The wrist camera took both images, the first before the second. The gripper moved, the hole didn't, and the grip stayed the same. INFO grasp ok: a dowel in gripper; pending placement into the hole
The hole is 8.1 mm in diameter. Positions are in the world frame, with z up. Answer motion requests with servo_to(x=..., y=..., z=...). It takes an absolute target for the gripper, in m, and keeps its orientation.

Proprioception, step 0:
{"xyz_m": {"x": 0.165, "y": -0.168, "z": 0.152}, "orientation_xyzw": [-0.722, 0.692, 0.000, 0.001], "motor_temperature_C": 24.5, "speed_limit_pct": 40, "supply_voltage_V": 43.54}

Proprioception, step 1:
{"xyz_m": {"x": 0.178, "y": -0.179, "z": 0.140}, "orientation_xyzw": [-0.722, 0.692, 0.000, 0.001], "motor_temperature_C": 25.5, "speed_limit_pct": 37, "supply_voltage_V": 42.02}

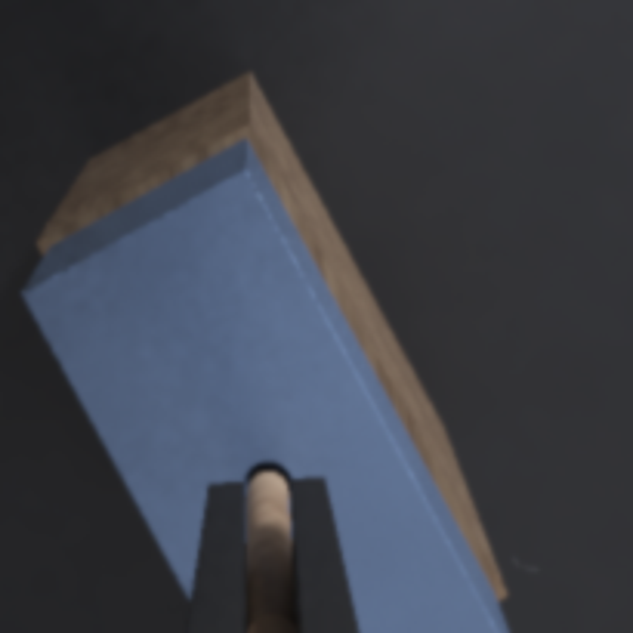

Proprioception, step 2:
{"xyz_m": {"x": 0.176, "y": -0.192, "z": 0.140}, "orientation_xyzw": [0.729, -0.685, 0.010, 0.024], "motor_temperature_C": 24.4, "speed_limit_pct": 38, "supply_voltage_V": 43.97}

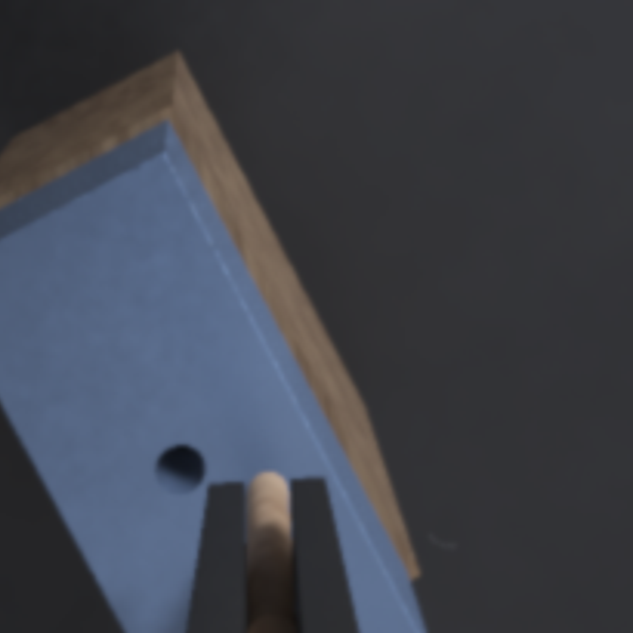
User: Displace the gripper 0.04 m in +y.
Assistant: servo_to(x=0.176, y=-0.152, z=0.140)

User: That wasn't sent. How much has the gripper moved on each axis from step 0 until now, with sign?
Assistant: {"x": 0.011, "y": -0.024, "z": -0.012}
